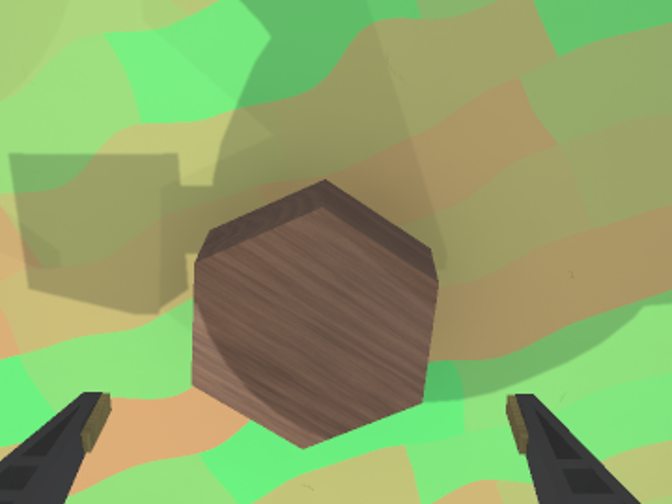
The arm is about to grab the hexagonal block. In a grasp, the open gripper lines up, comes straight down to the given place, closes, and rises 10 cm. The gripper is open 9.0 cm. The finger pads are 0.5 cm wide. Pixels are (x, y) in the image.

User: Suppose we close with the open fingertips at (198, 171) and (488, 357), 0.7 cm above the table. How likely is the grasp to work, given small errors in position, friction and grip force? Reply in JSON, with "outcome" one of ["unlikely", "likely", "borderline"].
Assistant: {"outcome": "borderline"}
